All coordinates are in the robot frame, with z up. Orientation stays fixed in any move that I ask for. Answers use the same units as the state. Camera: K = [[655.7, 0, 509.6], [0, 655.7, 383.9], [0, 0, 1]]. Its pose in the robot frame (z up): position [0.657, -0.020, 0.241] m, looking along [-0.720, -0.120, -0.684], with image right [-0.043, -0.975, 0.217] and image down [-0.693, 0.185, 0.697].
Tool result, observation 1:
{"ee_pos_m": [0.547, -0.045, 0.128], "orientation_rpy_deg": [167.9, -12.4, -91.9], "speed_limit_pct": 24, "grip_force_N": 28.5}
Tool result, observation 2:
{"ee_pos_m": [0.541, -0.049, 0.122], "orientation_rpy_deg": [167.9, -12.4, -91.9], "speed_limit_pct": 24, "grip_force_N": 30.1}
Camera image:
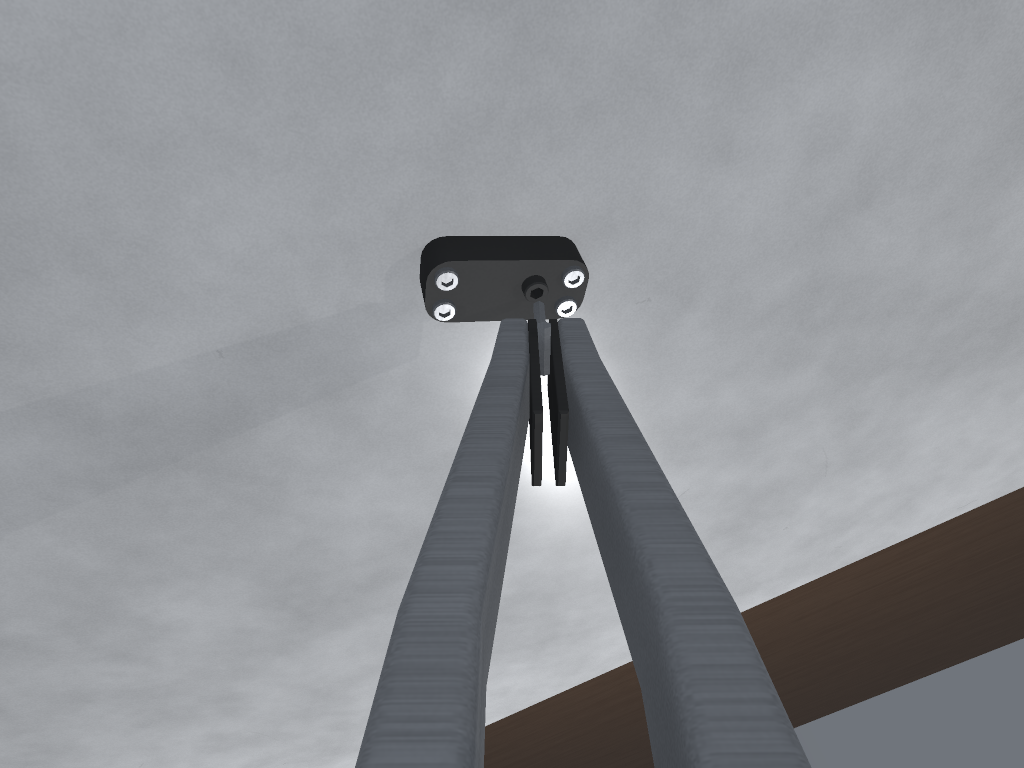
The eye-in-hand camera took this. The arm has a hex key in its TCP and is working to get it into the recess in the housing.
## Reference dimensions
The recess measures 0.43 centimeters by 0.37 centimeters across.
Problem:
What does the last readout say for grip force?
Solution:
30.1 N
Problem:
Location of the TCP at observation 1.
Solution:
[0.547, -0.045, 0.128]
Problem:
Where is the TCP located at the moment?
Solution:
[0.541, -0.049, 0.122]
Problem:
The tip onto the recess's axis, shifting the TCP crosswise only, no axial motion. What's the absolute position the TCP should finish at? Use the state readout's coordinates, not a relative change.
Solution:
[0.544, -0.049, 0.122]
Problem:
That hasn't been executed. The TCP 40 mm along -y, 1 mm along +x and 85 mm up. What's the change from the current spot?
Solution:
[0.001, -0.040, 0.085]
